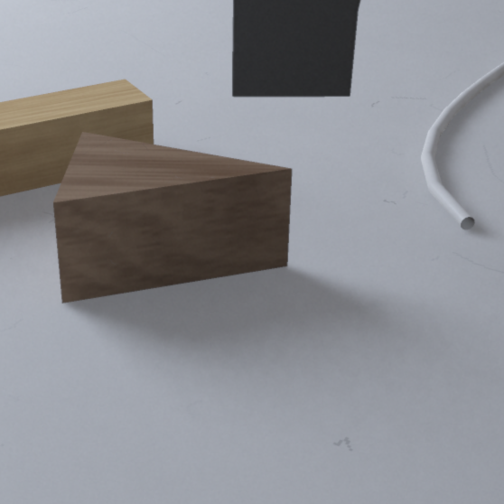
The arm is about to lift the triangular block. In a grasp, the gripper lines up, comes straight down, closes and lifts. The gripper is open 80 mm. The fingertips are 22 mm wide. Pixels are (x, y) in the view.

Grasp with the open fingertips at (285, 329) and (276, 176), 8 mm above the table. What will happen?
It's held firmly, and lifts cleanly.
